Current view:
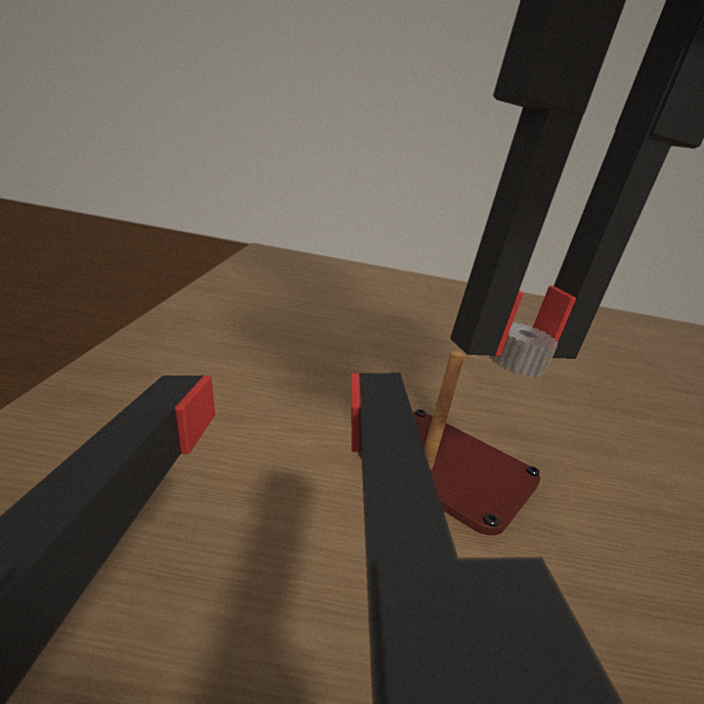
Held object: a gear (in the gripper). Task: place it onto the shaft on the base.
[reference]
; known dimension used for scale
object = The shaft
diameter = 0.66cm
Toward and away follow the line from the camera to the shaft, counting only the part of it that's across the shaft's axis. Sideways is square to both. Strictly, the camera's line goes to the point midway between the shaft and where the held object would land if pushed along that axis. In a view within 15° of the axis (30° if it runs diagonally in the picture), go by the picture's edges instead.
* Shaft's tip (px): [457, 353]
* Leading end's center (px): [516, 362]
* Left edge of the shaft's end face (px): [450, 351]
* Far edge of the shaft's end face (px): [458, 351]
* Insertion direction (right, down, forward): [-0.17, 0.91, 0.38]
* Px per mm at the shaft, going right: 2.3
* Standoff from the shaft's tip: 10.4 mm
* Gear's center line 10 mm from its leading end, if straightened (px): [524, 339]
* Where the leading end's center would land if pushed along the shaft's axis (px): [508, 386]
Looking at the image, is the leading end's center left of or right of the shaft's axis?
Right
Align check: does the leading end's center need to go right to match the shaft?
No
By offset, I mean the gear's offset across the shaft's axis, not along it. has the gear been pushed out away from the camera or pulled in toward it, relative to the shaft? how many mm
pulled in toward the camera, 19.6 mm
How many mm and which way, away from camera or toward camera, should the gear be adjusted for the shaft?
19.6 mm away from the camera.
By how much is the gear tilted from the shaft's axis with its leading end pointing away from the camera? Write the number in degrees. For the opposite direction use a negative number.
2
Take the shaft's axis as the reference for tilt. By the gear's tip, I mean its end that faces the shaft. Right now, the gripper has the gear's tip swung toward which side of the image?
Left
